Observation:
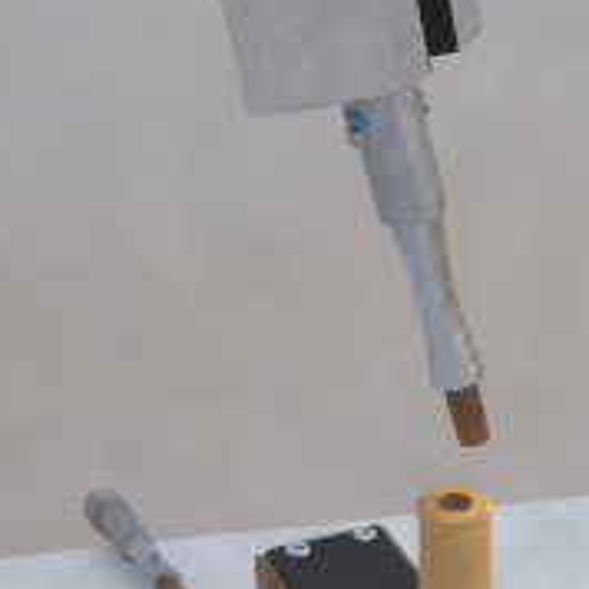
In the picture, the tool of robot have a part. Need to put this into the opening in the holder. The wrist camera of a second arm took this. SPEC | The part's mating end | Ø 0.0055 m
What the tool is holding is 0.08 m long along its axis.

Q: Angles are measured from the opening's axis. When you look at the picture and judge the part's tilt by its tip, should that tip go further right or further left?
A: The tip should go further left.
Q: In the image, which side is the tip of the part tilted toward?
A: Right
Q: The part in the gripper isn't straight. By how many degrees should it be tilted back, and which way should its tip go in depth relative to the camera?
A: 4°, tip toward the camera
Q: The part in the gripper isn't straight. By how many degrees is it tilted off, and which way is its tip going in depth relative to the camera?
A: 4°, tip away from the camera
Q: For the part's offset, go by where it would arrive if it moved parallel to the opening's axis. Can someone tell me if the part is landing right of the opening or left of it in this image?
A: It's landing right of it.
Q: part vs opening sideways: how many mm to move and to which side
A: 3.4 mm, left
